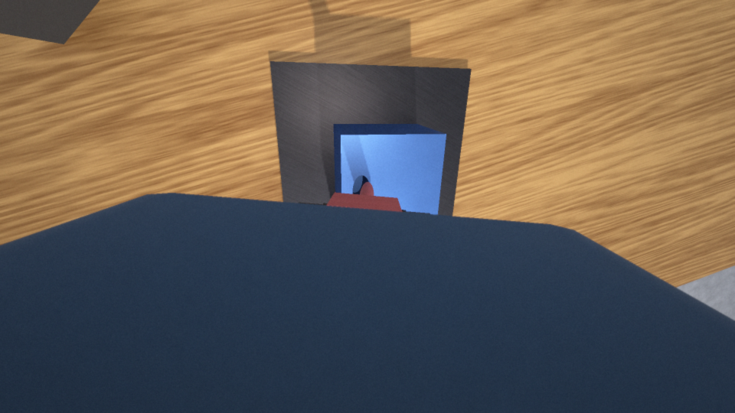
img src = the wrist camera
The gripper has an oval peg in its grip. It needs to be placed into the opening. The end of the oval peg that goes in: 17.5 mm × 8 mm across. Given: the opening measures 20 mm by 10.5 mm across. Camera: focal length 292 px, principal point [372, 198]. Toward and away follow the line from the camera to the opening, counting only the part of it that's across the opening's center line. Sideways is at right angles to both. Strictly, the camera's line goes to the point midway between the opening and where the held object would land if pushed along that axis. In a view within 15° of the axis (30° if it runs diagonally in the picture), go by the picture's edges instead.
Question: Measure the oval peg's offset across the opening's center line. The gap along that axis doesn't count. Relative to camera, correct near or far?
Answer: Near
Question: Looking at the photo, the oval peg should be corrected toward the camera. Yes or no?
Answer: Yes
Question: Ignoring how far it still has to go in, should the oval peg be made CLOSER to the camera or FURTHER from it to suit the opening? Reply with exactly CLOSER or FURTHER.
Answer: CLOSER
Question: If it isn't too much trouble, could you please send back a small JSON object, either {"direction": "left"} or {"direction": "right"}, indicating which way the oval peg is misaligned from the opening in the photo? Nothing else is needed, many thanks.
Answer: {"direction": "right"}
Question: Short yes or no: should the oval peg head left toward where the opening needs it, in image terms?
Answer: Yes
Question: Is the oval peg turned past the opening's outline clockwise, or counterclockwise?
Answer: clockwise
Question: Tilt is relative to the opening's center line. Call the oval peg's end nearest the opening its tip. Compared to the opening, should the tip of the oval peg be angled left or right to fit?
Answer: Left.
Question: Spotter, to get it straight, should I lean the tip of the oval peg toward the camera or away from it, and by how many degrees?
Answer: Toward the camera, 12°
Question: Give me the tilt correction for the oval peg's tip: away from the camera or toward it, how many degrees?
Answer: Toward the camera, 12°
